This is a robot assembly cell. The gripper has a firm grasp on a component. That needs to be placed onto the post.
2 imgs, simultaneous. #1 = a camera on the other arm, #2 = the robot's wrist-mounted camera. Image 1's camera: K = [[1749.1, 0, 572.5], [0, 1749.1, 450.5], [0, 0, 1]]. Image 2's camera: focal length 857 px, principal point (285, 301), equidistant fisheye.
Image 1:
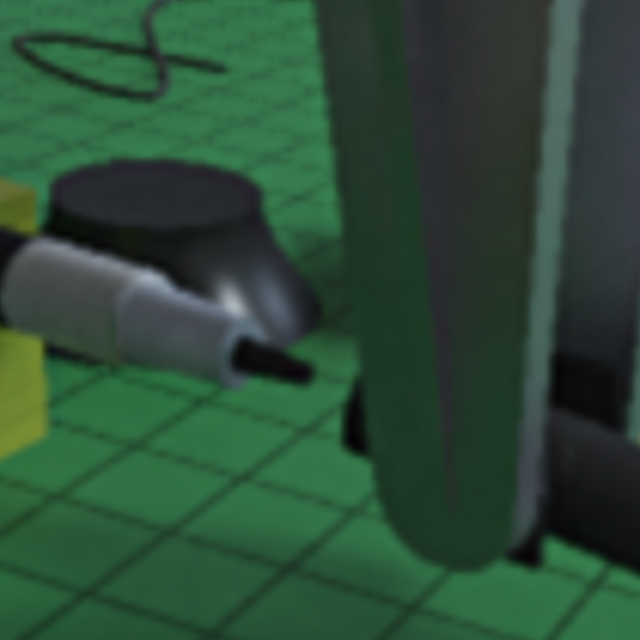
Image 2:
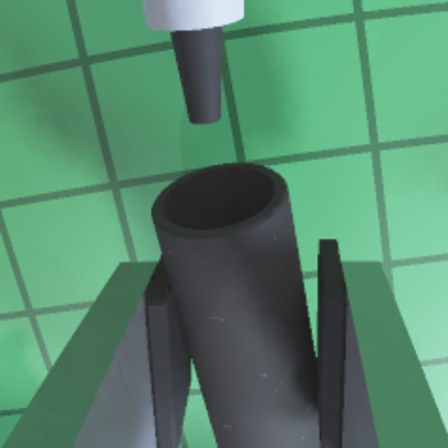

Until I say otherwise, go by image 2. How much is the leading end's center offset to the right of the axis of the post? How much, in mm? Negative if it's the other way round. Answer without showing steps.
0.6
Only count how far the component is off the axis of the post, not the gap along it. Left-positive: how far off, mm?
-0.6 mm
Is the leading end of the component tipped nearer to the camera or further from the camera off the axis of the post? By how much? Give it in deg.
Nearer, 7°
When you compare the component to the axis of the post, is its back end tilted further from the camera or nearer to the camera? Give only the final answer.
Further
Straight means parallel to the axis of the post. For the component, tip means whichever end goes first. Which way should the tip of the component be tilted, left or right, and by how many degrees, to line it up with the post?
Right, 6 degrees
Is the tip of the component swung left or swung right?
It's swung left.
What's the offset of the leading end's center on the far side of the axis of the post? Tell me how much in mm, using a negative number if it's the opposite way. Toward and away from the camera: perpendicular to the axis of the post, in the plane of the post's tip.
0.4
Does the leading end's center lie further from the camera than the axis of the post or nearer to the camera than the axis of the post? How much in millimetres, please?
Further, 0.4 mm
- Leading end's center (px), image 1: (369, 396)
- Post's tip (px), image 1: (308, 375)
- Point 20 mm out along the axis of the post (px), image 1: (440, 418)
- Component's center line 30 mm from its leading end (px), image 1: (580, 485)
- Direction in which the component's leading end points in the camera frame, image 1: [-0.90, -0.37, 0.24]
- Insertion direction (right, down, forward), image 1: [-0.88, -0.28, 0.37]
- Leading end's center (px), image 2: (218, 196)
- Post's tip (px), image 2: (205, 119)
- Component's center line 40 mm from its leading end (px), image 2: (274, 443)
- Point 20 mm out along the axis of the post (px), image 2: (222, 286)
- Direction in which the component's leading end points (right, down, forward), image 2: [-0.14, -0.77, -0.62]
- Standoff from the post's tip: 9.1 mm
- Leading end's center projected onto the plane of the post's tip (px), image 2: (210, 117)
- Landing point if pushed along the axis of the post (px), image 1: (311, 377)
